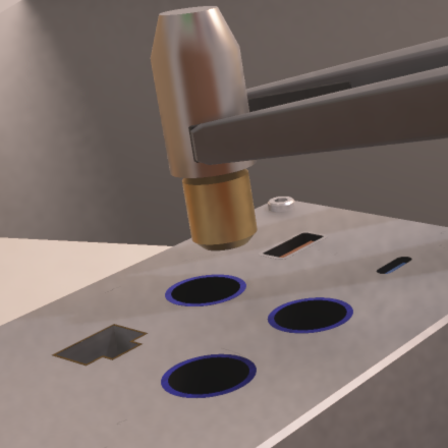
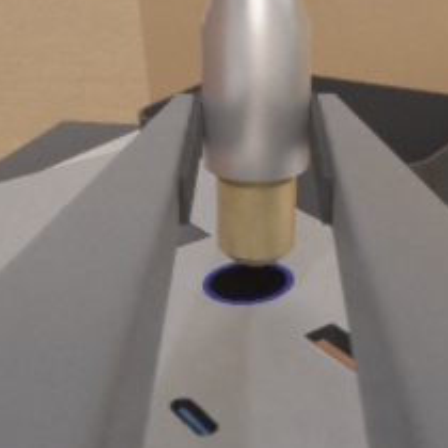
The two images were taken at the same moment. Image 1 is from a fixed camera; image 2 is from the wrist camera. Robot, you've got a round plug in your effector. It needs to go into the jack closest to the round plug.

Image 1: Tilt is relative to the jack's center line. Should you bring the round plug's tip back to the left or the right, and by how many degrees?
The left, 2°
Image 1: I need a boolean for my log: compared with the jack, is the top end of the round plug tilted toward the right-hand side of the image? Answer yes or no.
no
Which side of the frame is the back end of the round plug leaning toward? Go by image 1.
Left
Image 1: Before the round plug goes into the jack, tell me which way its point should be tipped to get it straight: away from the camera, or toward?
Away
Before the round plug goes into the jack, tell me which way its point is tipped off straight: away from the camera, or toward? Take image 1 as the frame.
Toward
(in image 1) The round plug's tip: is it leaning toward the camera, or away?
toward
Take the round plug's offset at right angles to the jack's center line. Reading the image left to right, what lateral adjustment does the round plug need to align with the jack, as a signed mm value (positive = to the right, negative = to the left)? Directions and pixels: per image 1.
-4.4 mm
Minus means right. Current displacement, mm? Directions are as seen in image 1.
-4.4 mm
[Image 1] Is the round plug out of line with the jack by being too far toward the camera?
No
